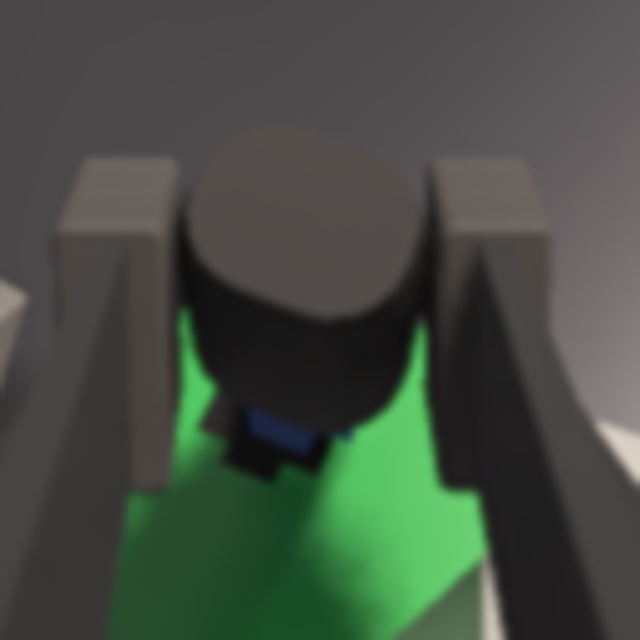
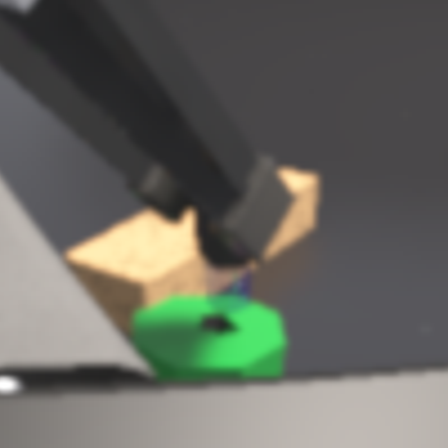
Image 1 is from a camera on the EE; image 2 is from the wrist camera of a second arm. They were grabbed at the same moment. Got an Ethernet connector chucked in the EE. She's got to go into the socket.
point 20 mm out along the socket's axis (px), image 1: [252, 318]
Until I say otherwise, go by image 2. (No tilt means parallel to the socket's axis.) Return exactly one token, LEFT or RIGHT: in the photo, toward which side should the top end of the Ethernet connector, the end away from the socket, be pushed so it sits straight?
RIGHT
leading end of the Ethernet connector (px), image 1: [303, 385]
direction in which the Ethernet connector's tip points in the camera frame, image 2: [0.12, 0.85, 0.51]
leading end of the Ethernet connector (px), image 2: [229, 298]
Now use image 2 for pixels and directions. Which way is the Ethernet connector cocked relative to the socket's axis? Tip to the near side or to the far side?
far side
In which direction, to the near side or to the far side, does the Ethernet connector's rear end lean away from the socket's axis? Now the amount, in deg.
11° to the near side
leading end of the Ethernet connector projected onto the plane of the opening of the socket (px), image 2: [228, 328]
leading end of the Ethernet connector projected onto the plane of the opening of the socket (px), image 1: [310, 426]
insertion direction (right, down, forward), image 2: [0.03, 0.94, 0.35]
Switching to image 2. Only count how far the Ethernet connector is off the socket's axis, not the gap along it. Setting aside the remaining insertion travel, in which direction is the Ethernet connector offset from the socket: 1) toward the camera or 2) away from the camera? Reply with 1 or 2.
1
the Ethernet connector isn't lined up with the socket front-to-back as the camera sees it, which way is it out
forward, toward the camera
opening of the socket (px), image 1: [272, 419]
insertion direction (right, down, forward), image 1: [0.07, 0.56, 0.82]
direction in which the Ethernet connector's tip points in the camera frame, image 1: [0.00, 0.40, 0.92]
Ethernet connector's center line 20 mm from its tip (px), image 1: [303, 321]
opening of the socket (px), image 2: [220, 323]
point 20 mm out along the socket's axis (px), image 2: [222, 254]
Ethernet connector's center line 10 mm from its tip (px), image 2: [227, 267]
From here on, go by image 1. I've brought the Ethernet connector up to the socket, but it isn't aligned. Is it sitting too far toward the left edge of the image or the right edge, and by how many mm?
The right edge, 3.2 mm
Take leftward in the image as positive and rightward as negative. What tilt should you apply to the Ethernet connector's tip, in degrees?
-2°
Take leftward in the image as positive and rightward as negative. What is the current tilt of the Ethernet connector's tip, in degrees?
2°
